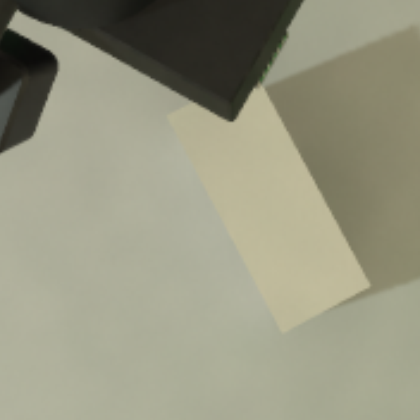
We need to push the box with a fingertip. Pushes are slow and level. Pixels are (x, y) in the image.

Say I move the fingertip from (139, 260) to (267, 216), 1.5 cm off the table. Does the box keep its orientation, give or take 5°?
No
